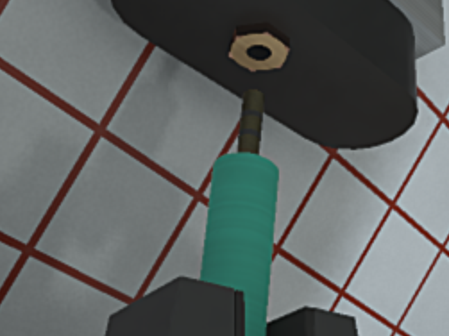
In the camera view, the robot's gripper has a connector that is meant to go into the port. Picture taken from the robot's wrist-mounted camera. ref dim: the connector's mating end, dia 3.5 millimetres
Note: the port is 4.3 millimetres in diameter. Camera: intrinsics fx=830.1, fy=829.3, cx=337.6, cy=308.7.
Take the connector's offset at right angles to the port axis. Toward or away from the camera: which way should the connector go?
Away from the camera

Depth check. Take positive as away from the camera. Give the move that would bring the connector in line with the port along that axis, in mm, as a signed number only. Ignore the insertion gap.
+2.3

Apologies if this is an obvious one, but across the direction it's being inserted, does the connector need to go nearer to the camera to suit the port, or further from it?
further

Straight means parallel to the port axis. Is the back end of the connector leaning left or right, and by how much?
Left, 3.2°

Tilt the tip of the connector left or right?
Left

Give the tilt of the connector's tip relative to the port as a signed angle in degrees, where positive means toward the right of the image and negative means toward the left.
+3.2°
